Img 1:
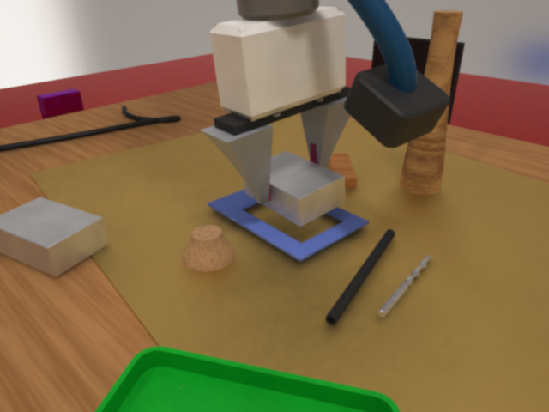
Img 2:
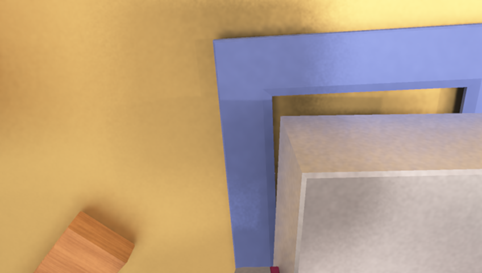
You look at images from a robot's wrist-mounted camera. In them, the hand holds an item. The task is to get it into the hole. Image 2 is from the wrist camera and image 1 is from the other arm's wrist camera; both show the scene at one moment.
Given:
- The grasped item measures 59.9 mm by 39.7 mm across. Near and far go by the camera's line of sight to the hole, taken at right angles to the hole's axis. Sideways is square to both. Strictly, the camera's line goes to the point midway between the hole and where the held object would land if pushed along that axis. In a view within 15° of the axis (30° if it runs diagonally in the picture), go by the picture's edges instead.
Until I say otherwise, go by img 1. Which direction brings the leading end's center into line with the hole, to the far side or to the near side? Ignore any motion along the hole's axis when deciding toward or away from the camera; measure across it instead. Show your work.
Img 1: leading end at x=293, y=198, hole at x=291, y=213
Img 2: leading end at x=365, y=242, hole at x=359, y=211
Let g be the gap along the axis, d the offset away from img 1's camera, and s the offset to the right in img 1
s ≈ 1.4 mm
In img 1 it looks 10.6 mm out along the axis: 0.87 g + 0.49 d = 10.6
In img 2 it looks -1.2 mm across the axis (right is positive): -0.91 d - 0.42 s = -1.2
Solving: g = 11.8 mm, d = 0.7 mm
Answer: Near side

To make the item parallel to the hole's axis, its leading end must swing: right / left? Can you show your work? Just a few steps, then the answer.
Leading end at x=293, y=198
20 mm back along its center line: x=291, y=173
If it were straight, that would be at x=294, y=172
The difference has a component of 2.6 px left
At about 1.49 px/mm, that's 2.6 / 1.49 = 1.7 mm
Its back end leans asin(1.7 / 20) = 5° that way, so its leading end points right
Answer: Left

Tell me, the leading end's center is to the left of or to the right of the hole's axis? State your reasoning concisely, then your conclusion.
Leading end at x=293, y=198, hole at x=291, y=213
Gap along the axis ≈ 11.7 mm
Pushed straight in, it lands at x=293, y=213
Its miss has a component of 2.0 px right
Scale that way ≈ 1.42 px/mm
Offset = 2.0 / 1.42 = 1.4 mm
Answer: Right

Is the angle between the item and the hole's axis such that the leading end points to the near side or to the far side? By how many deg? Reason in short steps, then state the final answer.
If it were straight, the item would be seen about 63° from end-on
It's seen about 59° from end-on
Its back end leans 63 - 59 = 4° to the near side, so its leading end points to the far side
Answer: 4 degrees to the far side

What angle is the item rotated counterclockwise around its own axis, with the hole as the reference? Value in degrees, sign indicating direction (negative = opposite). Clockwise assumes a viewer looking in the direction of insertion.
-4

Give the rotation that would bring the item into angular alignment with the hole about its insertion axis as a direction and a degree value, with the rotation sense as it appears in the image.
anticlockwise 4 deg
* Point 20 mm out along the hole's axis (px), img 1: x=291, y=188
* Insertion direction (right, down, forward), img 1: [0.01, 0.88, 0.48]
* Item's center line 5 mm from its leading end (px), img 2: x=373, y=259
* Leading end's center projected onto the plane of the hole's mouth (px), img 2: x=353, y=210
